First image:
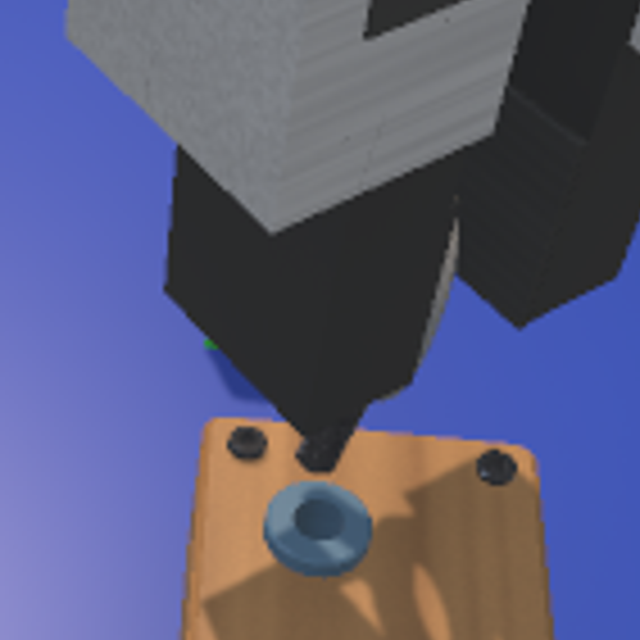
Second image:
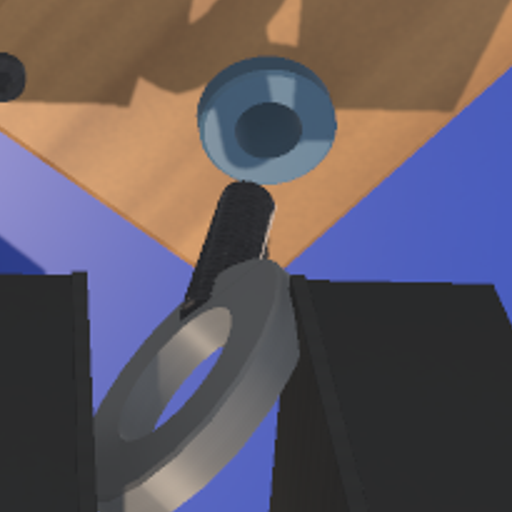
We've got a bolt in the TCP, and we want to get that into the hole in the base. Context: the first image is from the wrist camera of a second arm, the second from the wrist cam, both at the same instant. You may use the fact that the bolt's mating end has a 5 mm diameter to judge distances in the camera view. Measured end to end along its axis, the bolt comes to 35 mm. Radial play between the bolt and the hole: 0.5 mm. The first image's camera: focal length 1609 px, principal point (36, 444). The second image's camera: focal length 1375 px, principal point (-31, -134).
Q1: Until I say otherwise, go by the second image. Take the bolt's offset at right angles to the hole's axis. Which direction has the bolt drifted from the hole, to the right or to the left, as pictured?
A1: It has drifted to the left.
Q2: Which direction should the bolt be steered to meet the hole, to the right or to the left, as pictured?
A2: It should be steered to the right.
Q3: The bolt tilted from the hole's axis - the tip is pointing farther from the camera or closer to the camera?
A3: farther
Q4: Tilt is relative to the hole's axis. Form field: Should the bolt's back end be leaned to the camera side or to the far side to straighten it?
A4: The back end should be leaned 5° to the far side.
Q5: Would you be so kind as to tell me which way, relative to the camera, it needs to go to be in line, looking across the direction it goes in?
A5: Toward the camera
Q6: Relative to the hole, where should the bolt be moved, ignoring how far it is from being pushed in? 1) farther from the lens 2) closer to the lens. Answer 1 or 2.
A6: 2
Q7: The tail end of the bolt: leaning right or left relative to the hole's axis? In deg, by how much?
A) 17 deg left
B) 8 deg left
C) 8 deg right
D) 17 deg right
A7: A
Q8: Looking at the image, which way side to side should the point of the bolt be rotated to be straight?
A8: Left
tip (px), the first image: (314, 461)
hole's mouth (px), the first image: (319, 520)
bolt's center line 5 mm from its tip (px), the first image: (331, 430)
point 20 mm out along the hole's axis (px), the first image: (346, 405)
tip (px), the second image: (248, 202)
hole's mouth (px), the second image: (268, 130)
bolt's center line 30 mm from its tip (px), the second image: (171, 442)
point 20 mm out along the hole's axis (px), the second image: (305, 275)
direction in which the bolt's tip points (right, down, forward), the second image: [0.36, -0.35, 0.87]
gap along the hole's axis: 4 mm
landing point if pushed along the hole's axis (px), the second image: (241, 173)
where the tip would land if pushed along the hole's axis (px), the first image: (309, 485)
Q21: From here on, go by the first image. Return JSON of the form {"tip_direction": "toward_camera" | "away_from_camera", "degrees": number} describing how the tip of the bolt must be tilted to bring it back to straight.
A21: {"tip_direction": "away_from_camera", "degrees": 13}
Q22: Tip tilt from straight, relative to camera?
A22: 13° toward the camera.
